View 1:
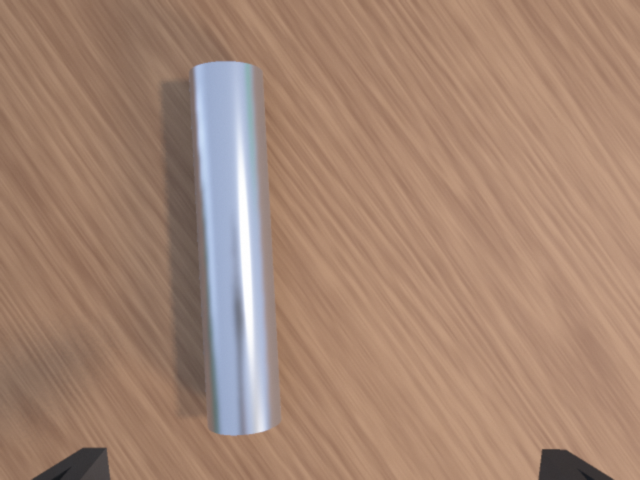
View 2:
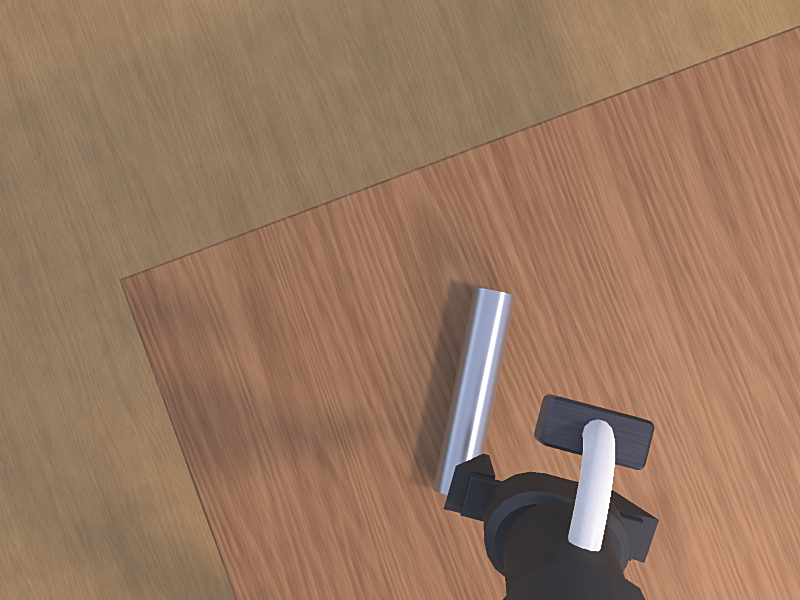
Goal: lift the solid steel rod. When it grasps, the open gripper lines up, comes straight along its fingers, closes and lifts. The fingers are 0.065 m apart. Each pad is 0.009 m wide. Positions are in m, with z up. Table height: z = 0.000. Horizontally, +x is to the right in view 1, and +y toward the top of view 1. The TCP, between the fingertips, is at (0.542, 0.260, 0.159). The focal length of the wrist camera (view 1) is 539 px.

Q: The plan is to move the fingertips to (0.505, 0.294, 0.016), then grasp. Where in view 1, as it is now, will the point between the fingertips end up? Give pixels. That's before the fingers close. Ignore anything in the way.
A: (235, 245)

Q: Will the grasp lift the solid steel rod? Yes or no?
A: Yes
